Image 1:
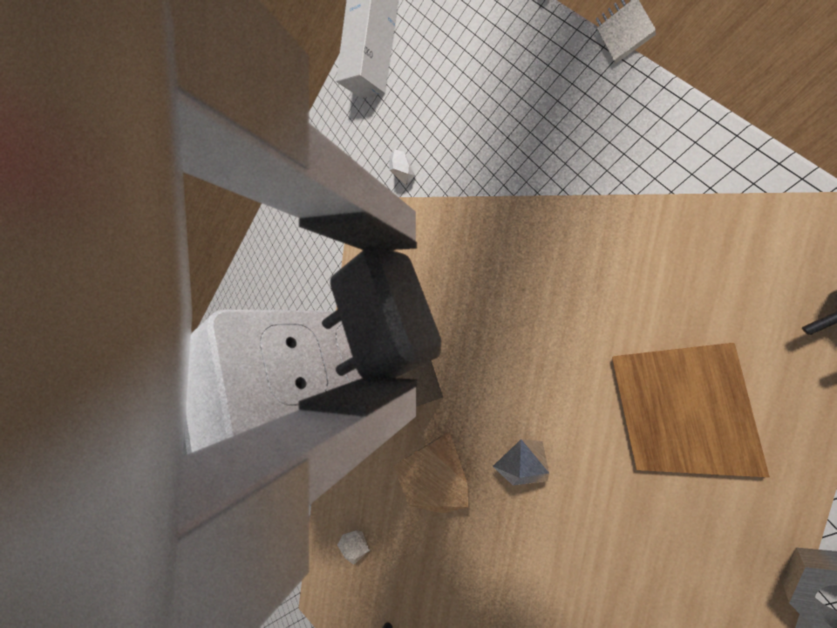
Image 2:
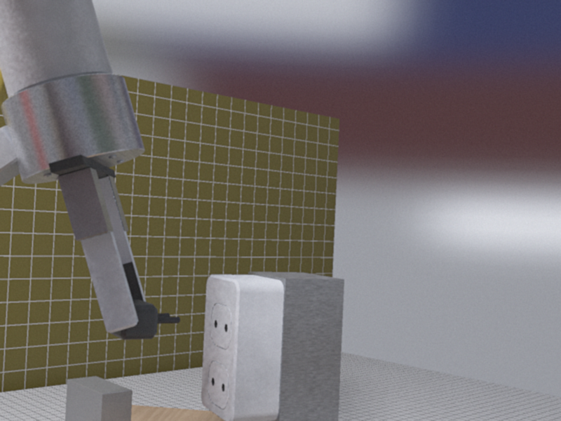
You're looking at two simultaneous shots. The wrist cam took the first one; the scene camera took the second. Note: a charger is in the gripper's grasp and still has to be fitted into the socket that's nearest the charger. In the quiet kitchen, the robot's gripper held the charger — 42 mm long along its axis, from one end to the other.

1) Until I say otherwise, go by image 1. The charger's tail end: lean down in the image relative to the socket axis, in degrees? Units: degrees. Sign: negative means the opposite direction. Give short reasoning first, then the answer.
Tip at [332, 347]
30 mm back along its center line: [385, 313]
If it were straight, that would be at [386, 317]
The difference has a component of 3.7 px up in the image
At about 2.99 px/mm, that's 3.7 / 2.99 = 1.2 mm
Its tail end leans asin(1.2 / 30) = 2° that way, so its tip points down in the image
Answer: -2
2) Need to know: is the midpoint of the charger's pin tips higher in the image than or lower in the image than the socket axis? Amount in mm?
Lower, 2.0 mm
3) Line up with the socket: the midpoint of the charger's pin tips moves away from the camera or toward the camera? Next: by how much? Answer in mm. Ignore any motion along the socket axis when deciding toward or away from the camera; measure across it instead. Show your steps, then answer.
Image 1: tip at [332, 347], socket at [295, 362]
Image 2: tip at [174, 318], socket at [220, 325]
Let g be the gap along the axis, d the offset away from image 1's camera, and s the offset downward in image 1
s ≈ 2.0 mm
In image 1 it looks 14.0 mm out along the axis: 0.59 g + 0.81 d - 0.01 s = 14.0
In image 2 it looks 31.5 mm out along the axis: 0.93 g - 0.07 d + 0.37 s = 31.5
Solving: g = 32.6 mm, d = -6.4 mm
Answer: Away, 6.4 mm
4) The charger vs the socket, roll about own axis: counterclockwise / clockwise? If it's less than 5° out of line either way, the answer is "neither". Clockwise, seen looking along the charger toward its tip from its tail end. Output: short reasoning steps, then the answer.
Across its tip, its midline runs from [324, 319] to [341, 376]
Matched to the socket, that would run from [324, 319] to [341, 376]
So it's rolled about 0°
Answer: neither
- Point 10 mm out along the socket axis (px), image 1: [308, 355]
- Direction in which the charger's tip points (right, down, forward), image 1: [-0.72, 0.43, 0.55]
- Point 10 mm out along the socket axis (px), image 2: [207, 326]
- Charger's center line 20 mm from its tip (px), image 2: [145, 318]
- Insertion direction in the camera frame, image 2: [0.89, 0.05, 0.45]
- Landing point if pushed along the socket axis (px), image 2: [219, 317]
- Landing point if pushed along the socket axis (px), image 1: [287, 372]
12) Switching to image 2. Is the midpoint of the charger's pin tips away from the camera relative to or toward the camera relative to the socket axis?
Away
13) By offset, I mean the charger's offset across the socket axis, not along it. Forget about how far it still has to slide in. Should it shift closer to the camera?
Yes
